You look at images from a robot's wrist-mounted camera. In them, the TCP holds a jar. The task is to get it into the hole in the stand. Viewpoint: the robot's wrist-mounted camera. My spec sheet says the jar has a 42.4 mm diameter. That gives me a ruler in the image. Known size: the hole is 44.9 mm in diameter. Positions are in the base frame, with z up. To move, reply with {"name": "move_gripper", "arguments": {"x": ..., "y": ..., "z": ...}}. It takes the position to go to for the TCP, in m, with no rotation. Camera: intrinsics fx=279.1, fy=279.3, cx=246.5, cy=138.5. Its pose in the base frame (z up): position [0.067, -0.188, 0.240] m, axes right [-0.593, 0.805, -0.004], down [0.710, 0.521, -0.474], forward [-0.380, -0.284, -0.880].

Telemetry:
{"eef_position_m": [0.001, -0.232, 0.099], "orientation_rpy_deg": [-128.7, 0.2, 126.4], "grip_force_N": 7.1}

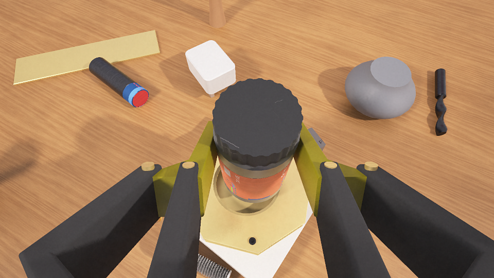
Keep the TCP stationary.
{"name": "move_gripper", "arguments": {"x": 0.001, "y": -0.232, "z": 0.099}}

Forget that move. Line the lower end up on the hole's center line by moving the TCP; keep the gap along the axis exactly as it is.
{"name": "move_gripper", "arguments": {"x": 0.006, "y": -0.234, "z": 0.099}}

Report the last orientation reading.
[-128.7, 0.2, 126.4]
